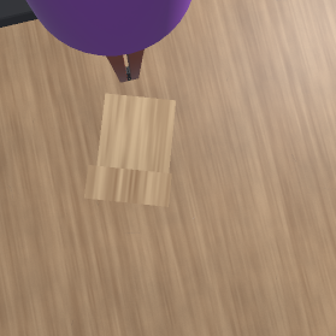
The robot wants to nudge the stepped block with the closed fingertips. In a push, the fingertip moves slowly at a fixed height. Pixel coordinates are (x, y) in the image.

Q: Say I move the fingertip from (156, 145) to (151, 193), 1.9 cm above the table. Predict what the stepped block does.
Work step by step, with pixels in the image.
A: In the image, it goes mostly down.
The center of mass is at (132, 166).
The push's line passes right of the center of mass.
Pushing down, right of the center of mass, turns it clockwise.
Answer: It slides, and turns clockwise by about 25° (seen from above).
